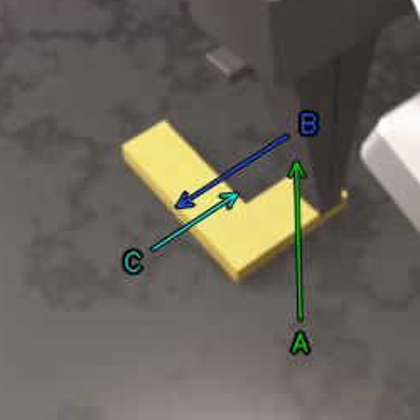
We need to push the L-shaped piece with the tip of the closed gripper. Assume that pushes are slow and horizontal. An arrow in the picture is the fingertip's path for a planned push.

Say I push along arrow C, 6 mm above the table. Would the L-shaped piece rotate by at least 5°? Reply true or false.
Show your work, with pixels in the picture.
The push goes from (152, 249) to (236, 194).
In the picture, it goes mostly right.
The center of mass is at (229, 200).
The push's line passes through the center of mass.
Pushing right, through the center of mass, slides it with almost no turn.
Answer: false
